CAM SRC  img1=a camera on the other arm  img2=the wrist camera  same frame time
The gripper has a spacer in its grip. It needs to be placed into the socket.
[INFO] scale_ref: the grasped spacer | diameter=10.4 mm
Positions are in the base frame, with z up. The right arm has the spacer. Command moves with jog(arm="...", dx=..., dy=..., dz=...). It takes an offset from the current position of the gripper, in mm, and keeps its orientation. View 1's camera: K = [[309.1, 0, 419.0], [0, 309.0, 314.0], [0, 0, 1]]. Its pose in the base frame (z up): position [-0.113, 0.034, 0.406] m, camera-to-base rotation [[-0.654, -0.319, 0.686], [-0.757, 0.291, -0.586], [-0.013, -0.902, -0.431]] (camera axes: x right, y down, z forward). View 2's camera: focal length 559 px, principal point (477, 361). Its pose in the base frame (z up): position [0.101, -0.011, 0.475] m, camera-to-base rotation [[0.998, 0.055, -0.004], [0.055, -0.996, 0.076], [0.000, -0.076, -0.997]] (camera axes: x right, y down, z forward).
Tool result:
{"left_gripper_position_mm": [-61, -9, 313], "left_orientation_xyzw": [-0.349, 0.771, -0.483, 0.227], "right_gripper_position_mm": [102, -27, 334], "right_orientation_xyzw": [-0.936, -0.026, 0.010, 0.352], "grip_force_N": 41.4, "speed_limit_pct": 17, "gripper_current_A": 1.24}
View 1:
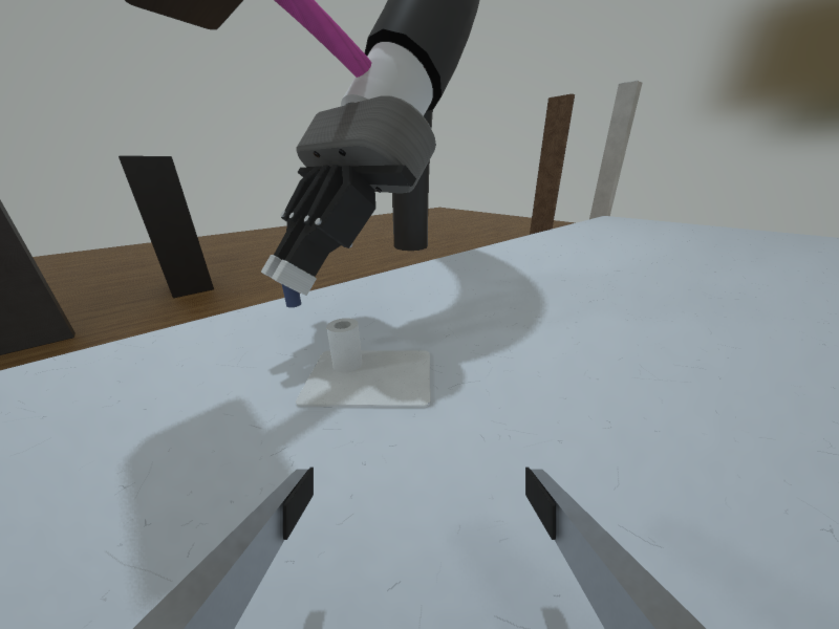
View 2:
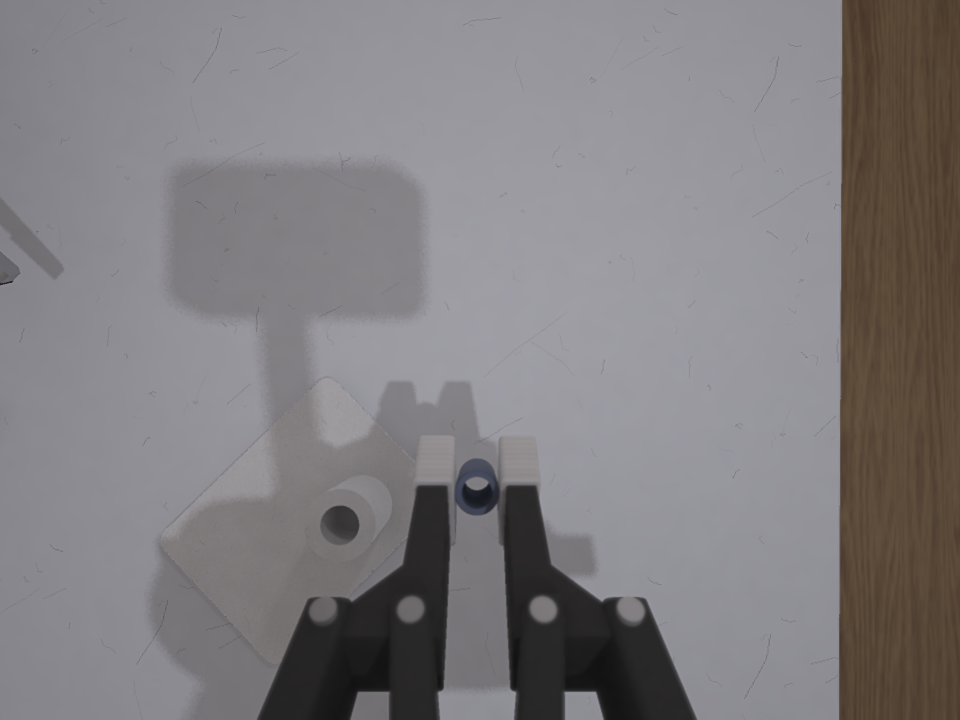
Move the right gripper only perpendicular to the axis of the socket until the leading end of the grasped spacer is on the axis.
jog(arm="right", dx=-39, dy=-17, dz=0)
